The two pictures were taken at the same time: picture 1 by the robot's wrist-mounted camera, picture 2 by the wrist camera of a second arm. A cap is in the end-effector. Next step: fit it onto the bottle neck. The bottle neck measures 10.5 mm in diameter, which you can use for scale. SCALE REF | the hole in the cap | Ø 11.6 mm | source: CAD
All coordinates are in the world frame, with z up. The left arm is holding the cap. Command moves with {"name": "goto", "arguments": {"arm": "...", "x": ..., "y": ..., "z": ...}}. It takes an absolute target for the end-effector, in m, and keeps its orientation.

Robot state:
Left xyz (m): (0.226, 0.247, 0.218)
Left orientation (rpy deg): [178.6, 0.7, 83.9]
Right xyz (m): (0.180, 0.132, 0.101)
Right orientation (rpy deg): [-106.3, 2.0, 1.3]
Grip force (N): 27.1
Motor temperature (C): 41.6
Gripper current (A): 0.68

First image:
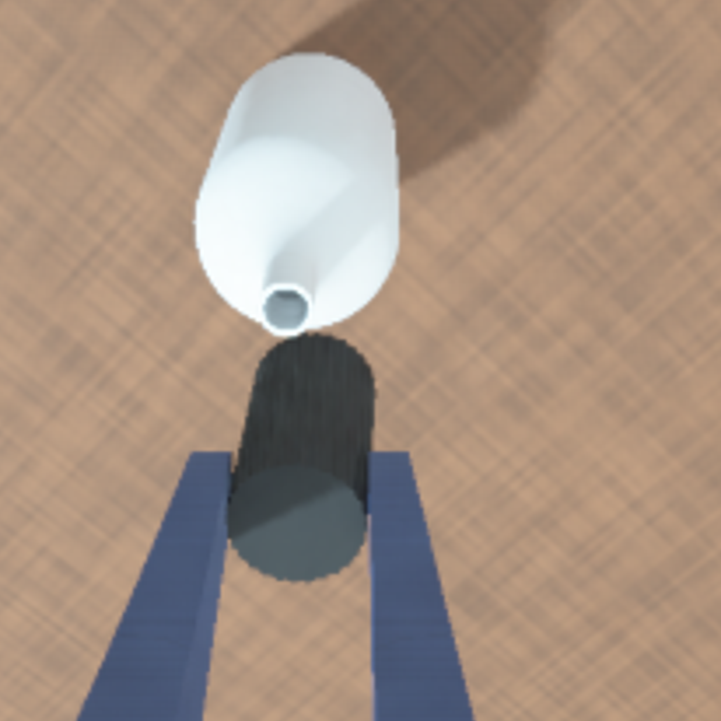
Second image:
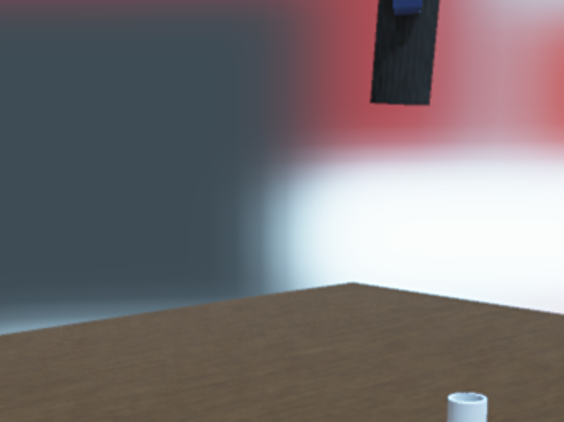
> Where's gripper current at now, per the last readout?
0.68 A

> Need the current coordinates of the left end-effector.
(0.226, 0.247, 0.218)

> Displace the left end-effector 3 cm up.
{"name": "goto", "arguments": {"arm": "left", "x": 0.226, "y": 0.247, "z": 0.248}}
